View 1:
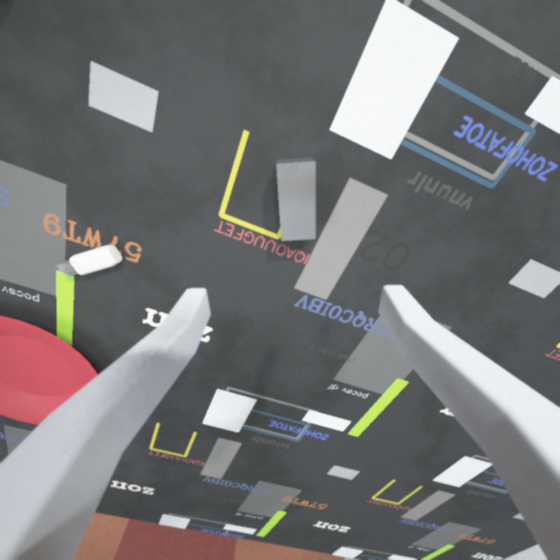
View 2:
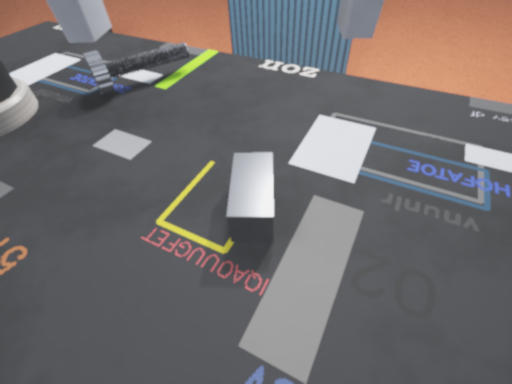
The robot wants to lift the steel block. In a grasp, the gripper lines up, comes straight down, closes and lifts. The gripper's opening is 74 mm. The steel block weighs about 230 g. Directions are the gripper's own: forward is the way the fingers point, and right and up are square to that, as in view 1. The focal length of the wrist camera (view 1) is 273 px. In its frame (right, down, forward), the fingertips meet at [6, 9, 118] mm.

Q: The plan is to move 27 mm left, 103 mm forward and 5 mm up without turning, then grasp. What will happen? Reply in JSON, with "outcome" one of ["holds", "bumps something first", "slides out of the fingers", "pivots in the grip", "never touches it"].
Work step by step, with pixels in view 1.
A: Open fingertips: [204, 221] and [302, 219]
Their height above the table: 7 mm
Way in: a finger hits the steel block at [305, 216].
Answer: {"outcome": "bumps something first"}

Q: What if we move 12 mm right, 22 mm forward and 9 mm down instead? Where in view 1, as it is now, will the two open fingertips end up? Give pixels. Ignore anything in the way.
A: [245, 293] and [389, 291]

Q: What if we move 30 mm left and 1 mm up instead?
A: [139, 301] and [309, 299]

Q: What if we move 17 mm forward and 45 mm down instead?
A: [227, 351] and [358, 349]

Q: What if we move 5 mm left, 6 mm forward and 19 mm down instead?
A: [208, 328] and [361, 326]
